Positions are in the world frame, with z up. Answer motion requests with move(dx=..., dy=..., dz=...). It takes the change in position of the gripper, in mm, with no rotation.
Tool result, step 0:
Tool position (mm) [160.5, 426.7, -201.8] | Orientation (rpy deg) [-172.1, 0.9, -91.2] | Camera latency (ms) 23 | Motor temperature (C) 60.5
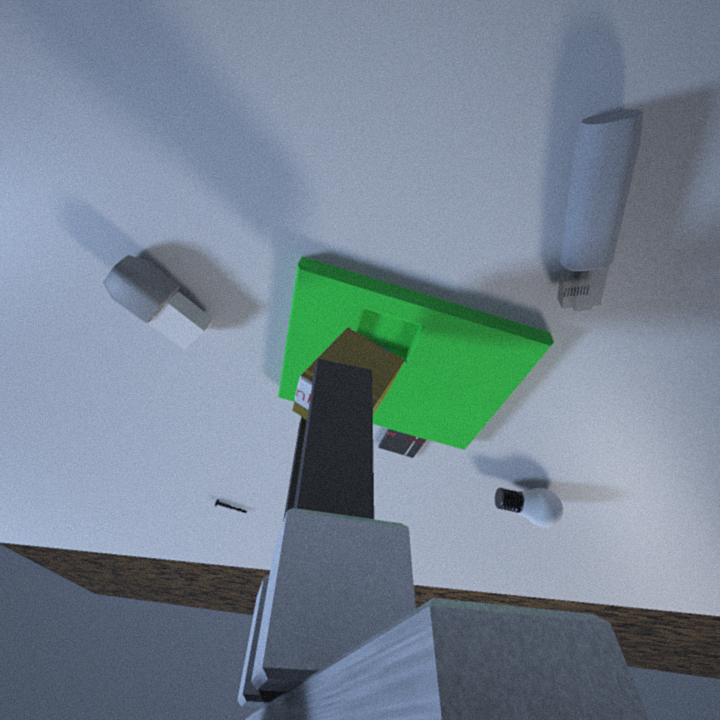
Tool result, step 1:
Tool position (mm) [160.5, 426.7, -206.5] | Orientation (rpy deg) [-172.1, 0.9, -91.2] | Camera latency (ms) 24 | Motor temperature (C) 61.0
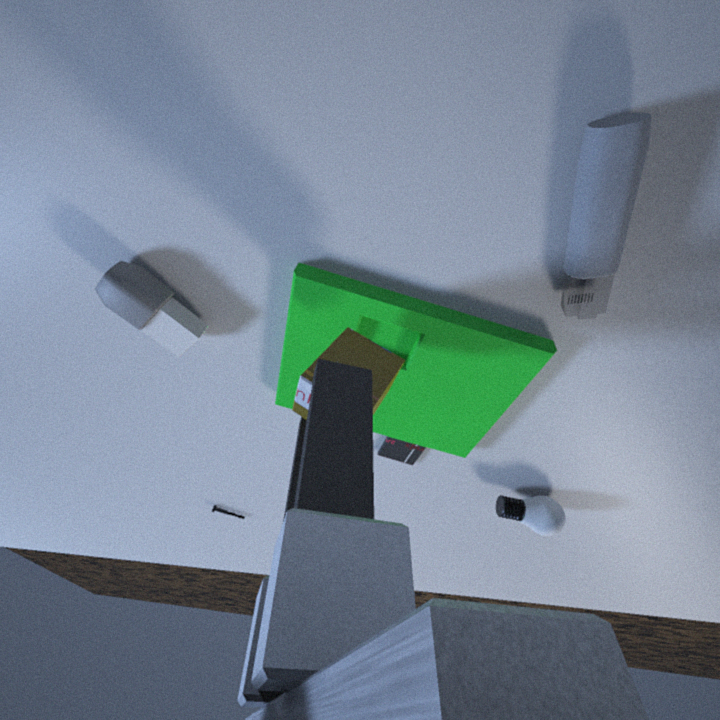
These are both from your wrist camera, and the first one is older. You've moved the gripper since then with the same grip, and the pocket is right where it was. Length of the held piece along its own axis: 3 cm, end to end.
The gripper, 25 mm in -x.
move(dx=-25.0, dy=0.0, dz=0.0)
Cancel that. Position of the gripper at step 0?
[160.5, 426.7, -201.8]
